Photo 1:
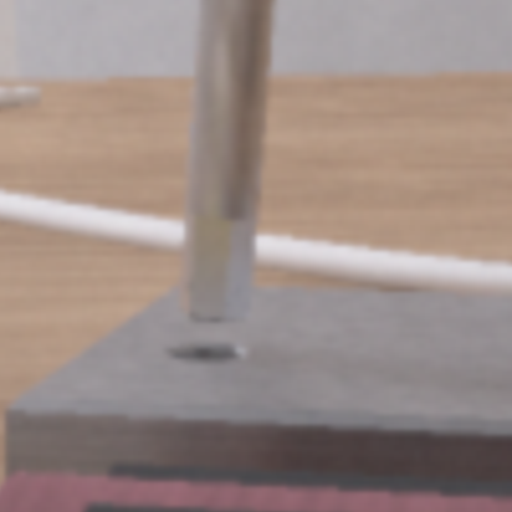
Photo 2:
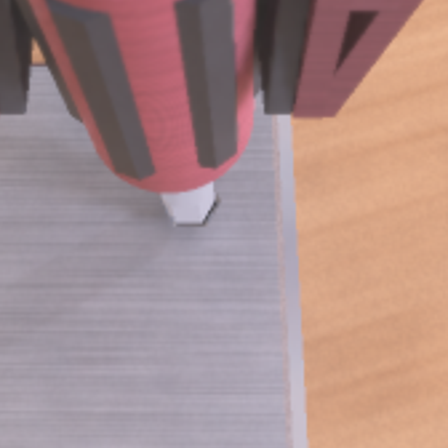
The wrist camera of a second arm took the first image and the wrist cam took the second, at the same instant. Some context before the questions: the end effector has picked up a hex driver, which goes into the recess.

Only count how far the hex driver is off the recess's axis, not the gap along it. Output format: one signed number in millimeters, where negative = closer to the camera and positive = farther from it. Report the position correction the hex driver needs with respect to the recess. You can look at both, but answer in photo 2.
1.0
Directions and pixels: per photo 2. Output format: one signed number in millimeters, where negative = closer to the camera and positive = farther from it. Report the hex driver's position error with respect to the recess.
-1.0
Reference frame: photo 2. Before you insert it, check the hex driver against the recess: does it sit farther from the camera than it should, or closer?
Closer
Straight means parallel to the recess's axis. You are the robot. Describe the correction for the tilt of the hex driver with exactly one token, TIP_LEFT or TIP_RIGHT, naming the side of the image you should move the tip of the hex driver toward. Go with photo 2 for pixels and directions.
TIP_LEFT
